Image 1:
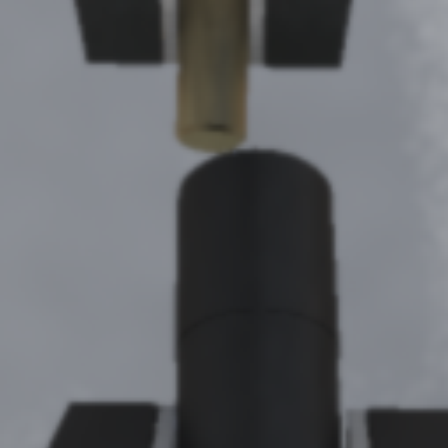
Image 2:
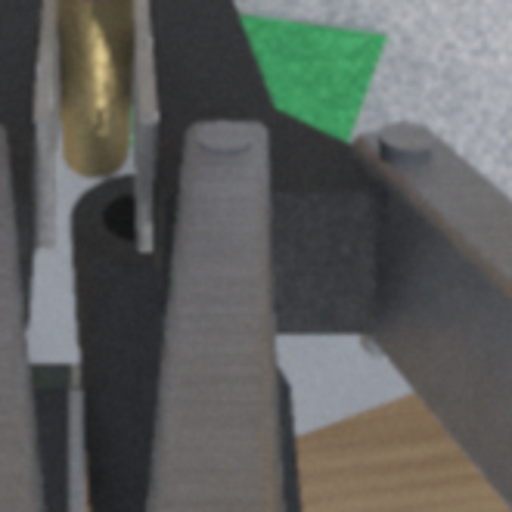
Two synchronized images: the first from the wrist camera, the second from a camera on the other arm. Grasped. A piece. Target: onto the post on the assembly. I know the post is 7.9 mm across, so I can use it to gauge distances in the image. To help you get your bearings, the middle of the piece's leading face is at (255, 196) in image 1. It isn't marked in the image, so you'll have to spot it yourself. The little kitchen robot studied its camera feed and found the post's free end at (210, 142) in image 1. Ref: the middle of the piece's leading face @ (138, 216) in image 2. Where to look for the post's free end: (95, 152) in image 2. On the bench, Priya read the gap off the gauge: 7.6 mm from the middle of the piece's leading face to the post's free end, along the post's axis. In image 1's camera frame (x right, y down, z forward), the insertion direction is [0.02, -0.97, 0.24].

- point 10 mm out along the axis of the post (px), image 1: (207, 229)
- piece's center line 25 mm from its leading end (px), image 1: (258, 401)
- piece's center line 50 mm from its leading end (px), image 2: (145, 493)
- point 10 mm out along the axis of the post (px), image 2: (95, 195)
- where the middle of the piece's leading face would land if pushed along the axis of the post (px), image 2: (139, 183)
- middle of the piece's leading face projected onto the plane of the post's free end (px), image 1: (256, 129)
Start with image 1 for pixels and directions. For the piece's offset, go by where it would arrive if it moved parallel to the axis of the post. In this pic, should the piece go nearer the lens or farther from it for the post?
Farther
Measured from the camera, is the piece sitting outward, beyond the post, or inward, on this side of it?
Inward
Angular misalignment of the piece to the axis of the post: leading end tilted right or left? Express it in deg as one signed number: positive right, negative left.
-1.5
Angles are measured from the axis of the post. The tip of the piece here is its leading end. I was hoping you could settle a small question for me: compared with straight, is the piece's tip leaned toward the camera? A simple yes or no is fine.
No
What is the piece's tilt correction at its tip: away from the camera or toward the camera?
The tip needs 19.3° toward the camera.
